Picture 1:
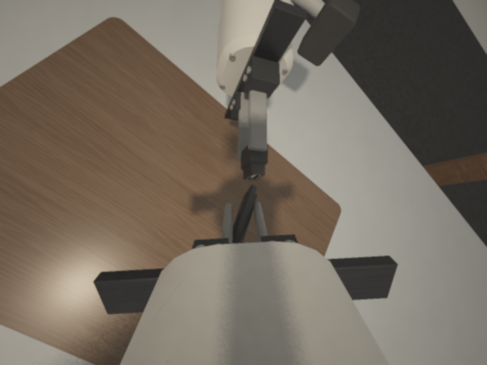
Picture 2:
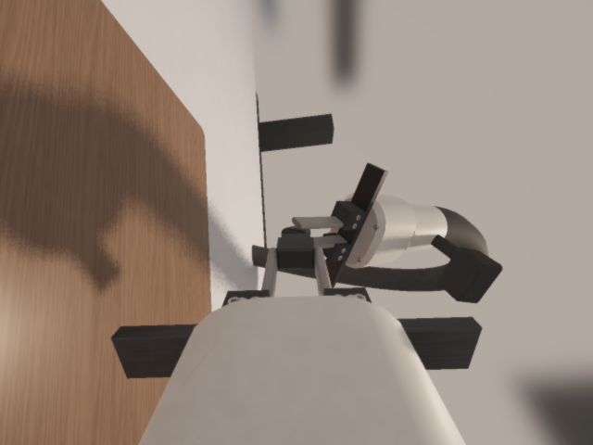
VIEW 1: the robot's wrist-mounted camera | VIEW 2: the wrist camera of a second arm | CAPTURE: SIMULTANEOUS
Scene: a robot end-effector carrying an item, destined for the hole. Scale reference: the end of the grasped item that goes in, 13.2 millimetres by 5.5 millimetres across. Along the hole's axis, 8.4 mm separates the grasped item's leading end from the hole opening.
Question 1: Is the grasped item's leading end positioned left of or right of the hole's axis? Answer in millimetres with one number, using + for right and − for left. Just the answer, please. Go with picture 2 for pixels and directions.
-2.8
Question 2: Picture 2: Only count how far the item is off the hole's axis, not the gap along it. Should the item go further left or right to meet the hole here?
right
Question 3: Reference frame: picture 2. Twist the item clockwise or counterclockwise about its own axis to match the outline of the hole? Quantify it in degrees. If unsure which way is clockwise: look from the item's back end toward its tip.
Clockwise, 7°
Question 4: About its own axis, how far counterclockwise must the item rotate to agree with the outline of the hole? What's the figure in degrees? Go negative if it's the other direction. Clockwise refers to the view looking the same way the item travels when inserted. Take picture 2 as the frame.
-7
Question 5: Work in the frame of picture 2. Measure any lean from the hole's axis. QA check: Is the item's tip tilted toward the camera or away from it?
The tip is tilted 20° toward the camera.
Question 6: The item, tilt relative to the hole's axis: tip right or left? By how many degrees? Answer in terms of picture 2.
Left, 9°
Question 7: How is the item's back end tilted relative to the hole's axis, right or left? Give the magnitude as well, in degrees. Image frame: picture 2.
Right, 9°
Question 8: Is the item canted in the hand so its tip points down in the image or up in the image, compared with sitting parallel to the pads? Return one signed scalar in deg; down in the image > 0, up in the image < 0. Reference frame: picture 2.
-20
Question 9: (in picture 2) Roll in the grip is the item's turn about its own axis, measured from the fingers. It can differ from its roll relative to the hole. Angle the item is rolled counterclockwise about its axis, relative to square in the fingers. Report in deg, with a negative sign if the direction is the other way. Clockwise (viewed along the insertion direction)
-14
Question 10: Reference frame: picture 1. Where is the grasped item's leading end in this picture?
[252, 188]
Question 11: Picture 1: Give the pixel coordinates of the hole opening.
[253, 177]
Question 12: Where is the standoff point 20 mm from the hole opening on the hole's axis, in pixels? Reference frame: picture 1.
[253, 203]
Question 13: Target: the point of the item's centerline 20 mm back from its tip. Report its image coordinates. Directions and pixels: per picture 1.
[244, 213]
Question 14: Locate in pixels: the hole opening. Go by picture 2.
[296, 241]
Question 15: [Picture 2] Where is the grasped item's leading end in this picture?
[292, 235]
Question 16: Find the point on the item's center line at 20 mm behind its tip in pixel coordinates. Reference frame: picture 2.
[296, 233]
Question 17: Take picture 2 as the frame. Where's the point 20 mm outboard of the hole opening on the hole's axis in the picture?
[296, 228]
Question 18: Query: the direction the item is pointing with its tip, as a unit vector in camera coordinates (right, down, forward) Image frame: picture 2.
[-0.15, 0.03, -0.99]
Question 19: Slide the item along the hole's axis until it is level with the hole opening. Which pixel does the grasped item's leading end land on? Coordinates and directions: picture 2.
[291, 241]
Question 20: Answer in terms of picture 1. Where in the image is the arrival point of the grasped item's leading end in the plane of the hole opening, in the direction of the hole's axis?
[252, 177]
